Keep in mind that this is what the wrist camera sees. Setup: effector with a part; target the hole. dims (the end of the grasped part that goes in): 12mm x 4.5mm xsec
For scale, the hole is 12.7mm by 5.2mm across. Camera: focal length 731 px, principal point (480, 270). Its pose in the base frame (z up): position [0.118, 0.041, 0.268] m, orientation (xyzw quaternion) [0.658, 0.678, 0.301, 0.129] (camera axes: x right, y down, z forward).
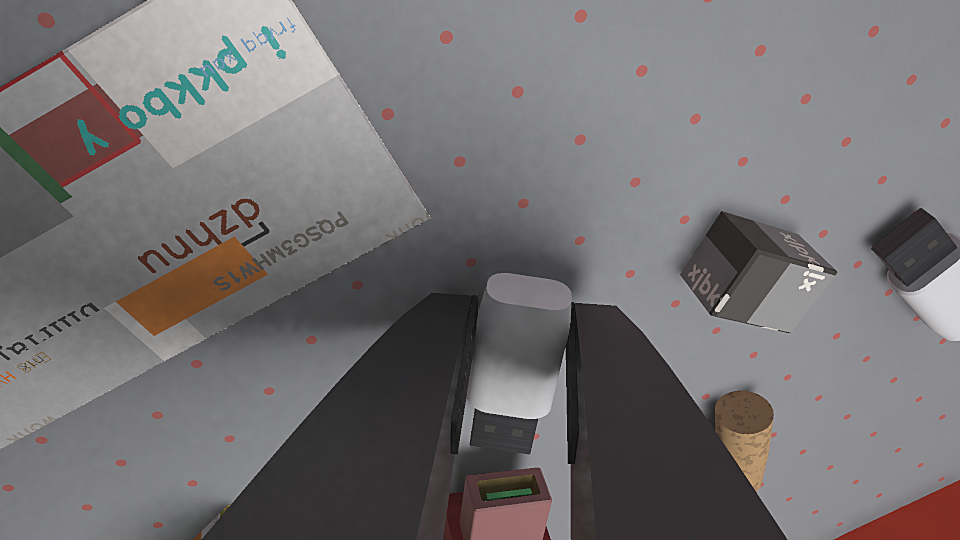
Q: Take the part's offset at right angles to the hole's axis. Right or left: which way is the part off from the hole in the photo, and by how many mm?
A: Left, 3.3 mm
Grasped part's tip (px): (500, 442)
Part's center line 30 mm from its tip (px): (523, 324)

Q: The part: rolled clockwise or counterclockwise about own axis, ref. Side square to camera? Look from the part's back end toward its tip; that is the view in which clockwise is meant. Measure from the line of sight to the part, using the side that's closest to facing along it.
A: Counterclockwise

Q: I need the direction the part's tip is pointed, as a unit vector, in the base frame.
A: [1.00, -0.01, 0.00]

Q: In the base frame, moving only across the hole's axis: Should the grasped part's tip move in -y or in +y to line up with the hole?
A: +y

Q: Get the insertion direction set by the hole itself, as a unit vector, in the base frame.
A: [1.00, 0.00, 0.00]
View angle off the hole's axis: 39°

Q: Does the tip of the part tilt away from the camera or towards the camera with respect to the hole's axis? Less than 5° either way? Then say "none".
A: none
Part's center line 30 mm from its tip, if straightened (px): (520, 324)
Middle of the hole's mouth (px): (508, 487)
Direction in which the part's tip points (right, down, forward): [-0.11, 0.82, 0.57]
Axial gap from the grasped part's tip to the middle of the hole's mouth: 14.2 mm

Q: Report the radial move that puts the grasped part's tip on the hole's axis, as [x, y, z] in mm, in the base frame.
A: [0.0, 3.5, 0.2]

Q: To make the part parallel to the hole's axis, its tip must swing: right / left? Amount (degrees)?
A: Right, 1°
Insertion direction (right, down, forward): [-0.10, 0.82, 0.57]
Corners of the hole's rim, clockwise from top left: (476, 481), (534, 474), (541, 494), (482, 501)
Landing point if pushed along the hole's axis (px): (492, 488)

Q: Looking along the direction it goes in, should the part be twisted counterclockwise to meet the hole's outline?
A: Yes.

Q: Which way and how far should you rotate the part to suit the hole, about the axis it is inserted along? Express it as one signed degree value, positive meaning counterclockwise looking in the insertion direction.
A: +18°

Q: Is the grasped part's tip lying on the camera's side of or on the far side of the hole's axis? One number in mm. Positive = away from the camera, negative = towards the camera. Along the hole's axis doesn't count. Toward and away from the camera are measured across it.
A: -1.1
